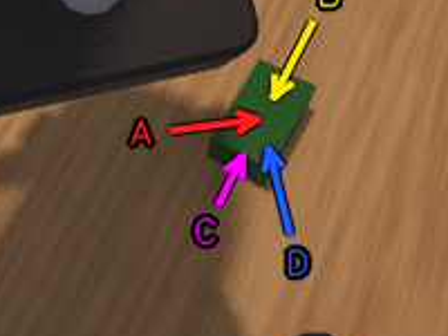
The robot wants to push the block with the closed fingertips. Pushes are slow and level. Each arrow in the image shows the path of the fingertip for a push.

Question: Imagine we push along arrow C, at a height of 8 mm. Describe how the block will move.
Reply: It slides along with almost no turn.
